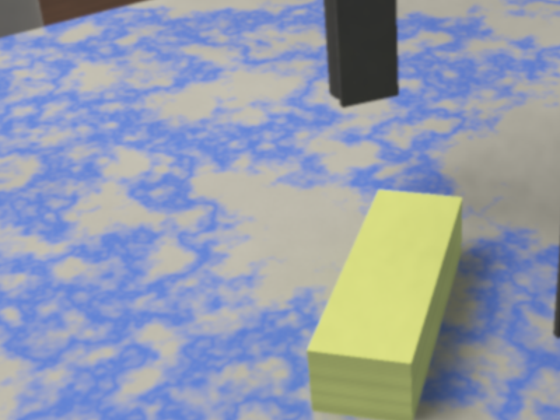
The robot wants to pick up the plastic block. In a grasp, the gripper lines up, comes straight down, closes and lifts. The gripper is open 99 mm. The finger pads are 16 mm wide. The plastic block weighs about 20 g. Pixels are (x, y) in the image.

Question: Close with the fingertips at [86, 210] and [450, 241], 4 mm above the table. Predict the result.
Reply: A finger hits the plastic block on the way in.
